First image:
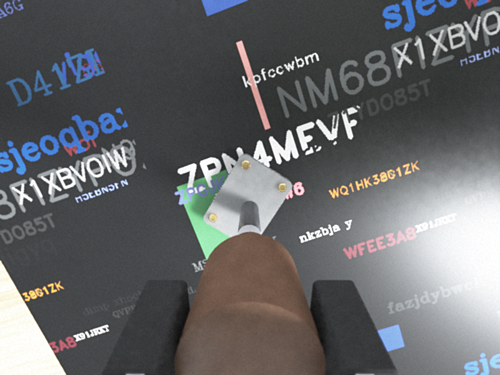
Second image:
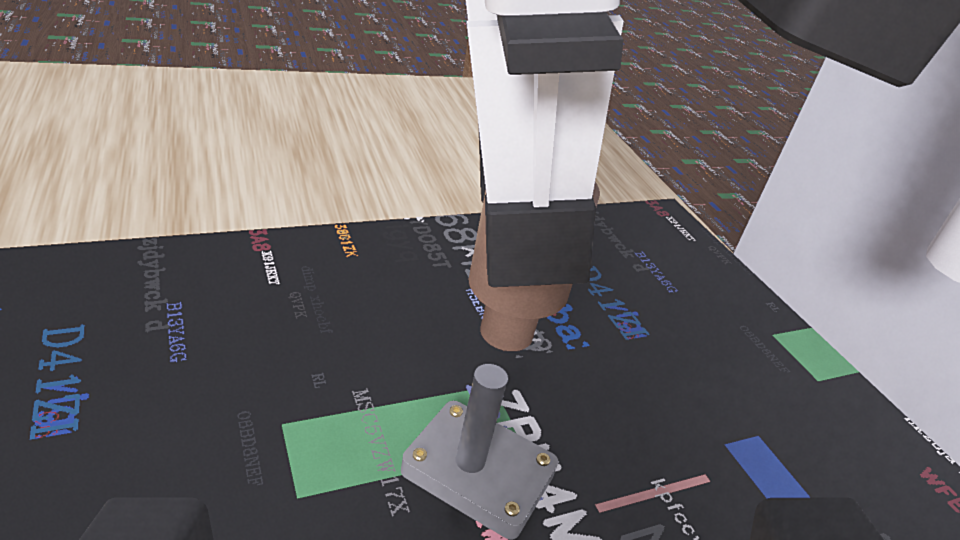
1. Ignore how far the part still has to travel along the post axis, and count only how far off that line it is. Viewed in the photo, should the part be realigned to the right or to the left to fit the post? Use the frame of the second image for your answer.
Left

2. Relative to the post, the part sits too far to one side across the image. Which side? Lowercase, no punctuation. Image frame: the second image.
right

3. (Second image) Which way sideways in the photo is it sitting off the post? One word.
right
